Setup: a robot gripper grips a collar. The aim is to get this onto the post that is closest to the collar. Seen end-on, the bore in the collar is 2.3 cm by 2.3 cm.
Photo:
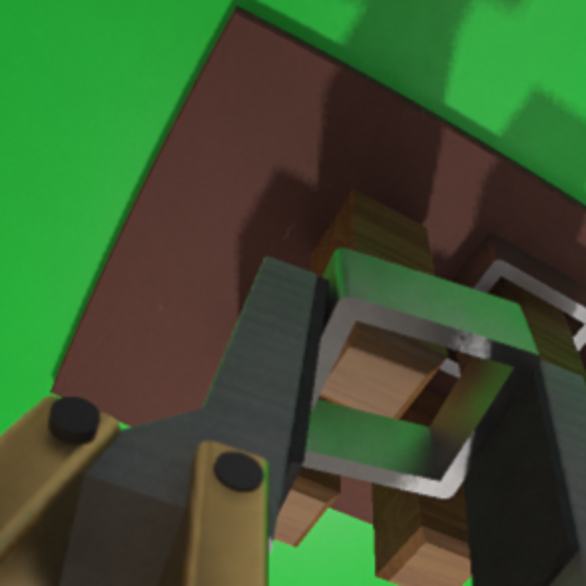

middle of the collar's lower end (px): (392, 354)
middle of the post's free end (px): (374, 380)
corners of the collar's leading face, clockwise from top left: (336, 244), (524, 305), (438, 445), (266, 402)
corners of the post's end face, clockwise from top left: (359, 332), (432, 367), (388, 423), (317, 392)
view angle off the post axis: 37°
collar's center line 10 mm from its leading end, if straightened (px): (395, 396)
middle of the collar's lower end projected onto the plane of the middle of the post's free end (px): (389, 318)
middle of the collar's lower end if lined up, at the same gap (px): (376, 417)

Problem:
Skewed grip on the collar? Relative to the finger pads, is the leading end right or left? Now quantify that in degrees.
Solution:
8° left

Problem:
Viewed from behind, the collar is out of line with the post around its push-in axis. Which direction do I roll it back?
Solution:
Clockwise

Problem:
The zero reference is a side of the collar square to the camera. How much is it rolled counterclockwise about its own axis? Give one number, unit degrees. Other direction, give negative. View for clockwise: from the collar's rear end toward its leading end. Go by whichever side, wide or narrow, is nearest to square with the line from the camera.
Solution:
-32

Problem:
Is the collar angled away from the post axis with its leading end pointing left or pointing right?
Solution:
left

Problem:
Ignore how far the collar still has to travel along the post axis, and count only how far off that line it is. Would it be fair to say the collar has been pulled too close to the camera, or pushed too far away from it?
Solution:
pulled

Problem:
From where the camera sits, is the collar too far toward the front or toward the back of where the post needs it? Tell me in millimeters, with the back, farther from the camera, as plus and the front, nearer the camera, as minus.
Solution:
-12 mm

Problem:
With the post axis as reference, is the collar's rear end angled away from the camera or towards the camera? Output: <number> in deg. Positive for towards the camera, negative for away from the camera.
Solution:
-2

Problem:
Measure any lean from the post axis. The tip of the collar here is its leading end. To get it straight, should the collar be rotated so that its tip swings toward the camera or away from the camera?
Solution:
Away from the camera
